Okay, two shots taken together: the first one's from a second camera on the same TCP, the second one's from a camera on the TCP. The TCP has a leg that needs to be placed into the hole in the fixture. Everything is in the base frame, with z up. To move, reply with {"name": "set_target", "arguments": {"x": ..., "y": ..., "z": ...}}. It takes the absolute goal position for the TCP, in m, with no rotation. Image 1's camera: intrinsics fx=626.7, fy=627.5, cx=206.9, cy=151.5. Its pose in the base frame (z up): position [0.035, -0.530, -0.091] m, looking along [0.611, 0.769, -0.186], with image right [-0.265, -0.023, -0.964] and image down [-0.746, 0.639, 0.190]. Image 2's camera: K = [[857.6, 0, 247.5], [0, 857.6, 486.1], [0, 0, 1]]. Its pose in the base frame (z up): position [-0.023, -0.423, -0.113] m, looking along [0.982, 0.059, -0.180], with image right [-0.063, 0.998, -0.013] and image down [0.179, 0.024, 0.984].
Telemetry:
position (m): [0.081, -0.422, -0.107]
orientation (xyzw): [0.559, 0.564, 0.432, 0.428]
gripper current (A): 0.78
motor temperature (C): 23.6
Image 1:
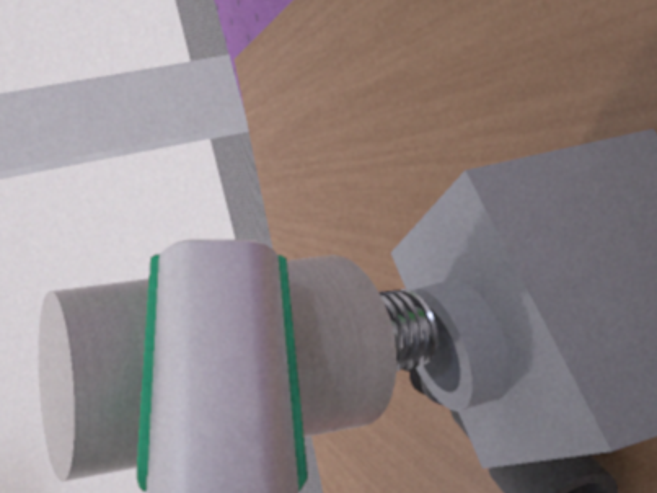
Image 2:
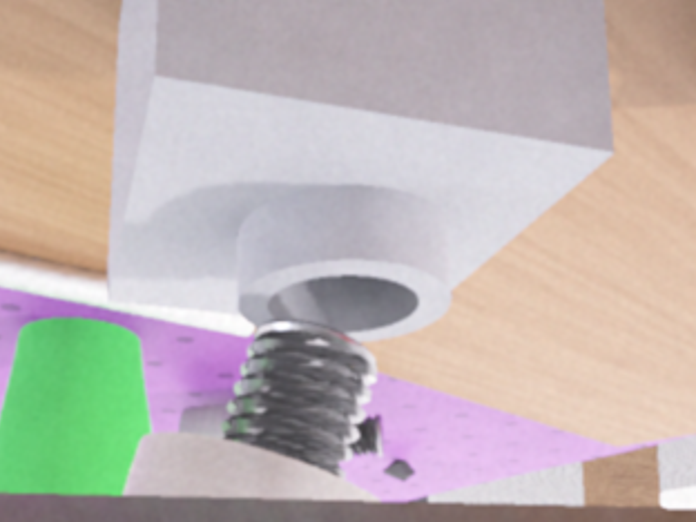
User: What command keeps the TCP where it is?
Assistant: {"name": "set_target", "arguments": {"x": 0.081, "y": -0.422, "z": -0.107}}
